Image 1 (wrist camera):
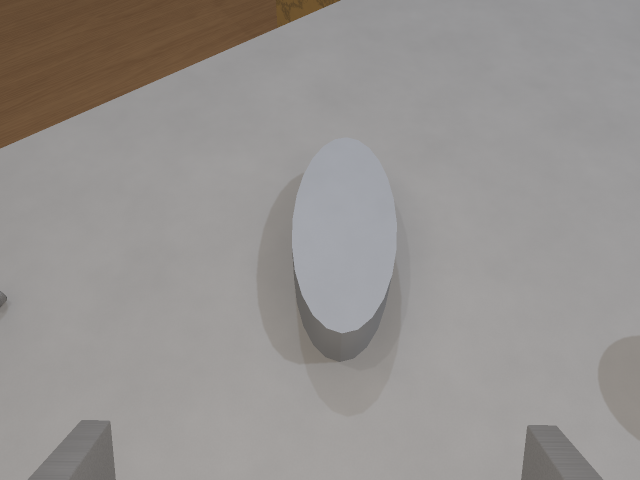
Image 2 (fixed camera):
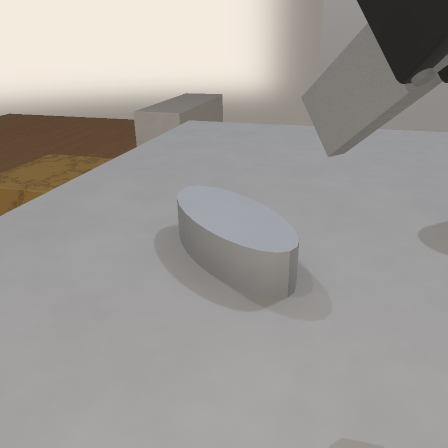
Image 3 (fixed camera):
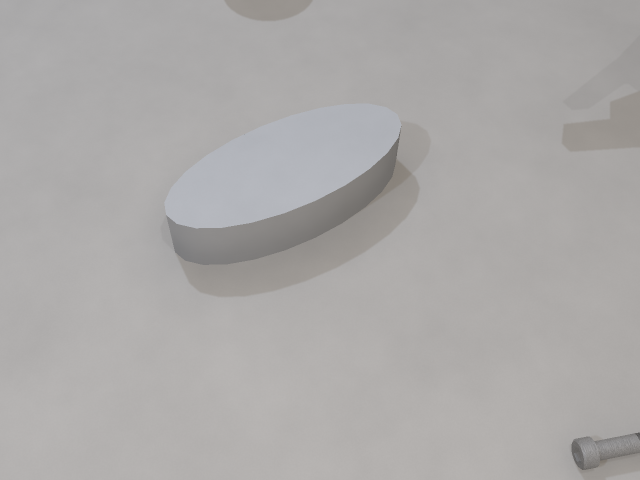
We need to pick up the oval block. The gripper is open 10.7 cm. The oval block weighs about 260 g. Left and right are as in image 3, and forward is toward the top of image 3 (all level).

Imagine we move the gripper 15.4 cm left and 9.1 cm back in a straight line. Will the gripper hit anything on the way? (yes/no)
no
